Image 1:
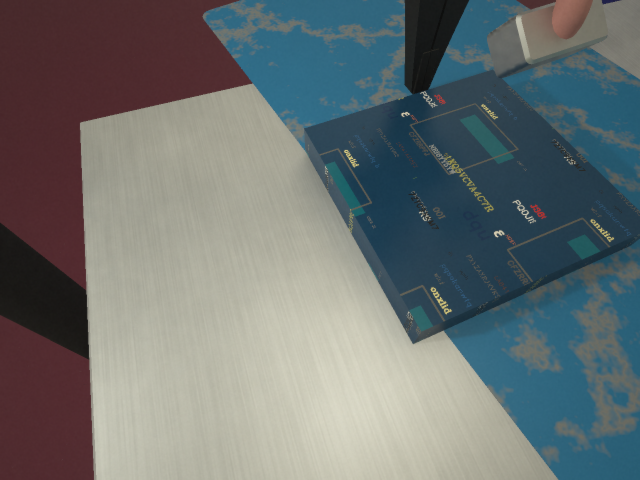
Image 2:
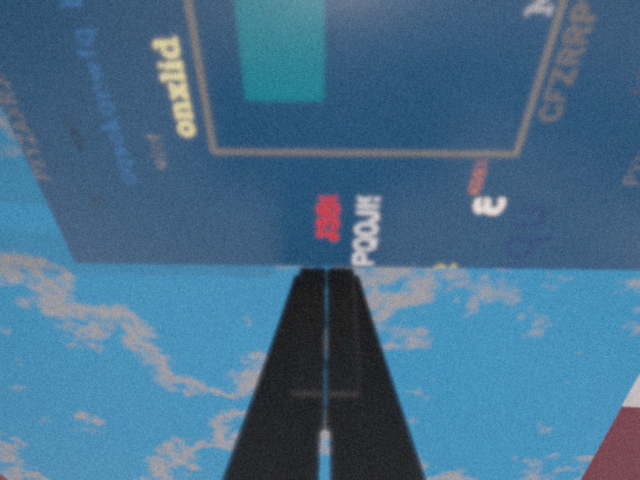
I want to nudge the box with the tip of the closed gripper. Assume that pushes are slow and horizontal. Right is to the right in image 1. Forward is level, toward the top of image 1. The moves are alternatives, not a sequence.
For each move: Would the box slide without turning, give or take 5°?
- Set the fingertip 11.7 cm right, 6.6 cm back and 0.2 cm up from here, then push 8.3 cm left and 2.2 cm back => Yes.
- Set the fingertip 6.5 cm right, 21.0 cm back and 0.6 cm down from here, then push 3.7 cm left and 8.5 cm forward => Yes.
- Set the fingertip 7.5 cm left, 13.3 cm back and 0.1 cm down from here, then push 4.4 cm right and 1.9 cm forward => Yes.
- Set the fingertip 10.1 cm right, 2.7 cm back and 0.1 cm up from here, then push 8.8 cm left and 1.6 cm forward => No.
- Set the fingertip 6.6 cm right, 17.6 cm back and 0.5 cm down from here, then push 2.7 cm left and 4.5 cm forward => Yes.
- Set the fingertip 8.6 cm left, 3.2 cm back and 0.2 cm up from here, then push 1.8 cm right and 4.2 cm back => No.
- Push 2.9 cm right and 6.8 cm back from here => No.
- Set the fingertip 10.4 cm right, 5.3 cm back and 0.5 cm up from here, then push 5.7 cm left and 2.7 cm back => Yes.
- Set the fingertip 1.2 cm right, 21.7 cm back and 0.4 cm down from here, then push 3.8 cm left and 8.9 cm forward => No.
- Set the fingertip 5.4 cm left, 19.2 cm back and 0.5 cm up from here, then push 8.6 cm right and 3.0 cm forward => No.
